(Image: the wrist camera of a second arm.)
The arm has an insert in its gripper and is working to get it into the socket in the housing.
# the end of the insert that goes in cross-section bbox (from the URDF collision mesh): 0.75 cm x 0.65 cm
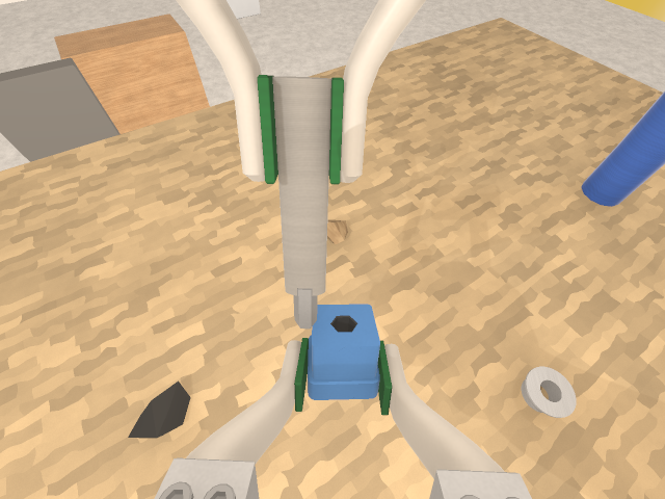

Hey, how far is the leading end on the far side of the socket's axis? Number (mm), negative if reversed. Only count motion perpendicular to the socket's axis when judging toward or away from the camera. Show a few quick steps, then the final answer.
Leading end at (305, 322), socket at (344, 323)
Gap along the axis ≈ 0.3 mm
Pushed straight in, it lands at (305, 323)
Its miss has a component of 0.5 px to the near side
Scale that way ≈ 2.07 px/mm
Offset = 0.5 / 2.07 = 0.2 mm
Final answer: -0.2
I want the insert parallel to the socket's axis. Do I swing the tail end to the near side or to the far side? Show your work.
If it were straight, the insert would be seen about 48° from end-on
It's seen about 45° from end-on
Its tail end leans 48 - 45 = 3° to the near side, so its leading end points to the far side
Final answer: far side
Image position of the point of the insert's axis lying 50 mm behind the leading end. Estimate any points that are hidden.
(303, 177)
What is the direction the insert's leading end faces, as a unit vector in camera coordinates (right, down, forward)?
[-0.04, 0.85, 0.53]
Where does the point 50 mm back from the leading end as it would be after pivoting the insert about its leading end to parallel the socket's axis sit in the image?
(303, 174)
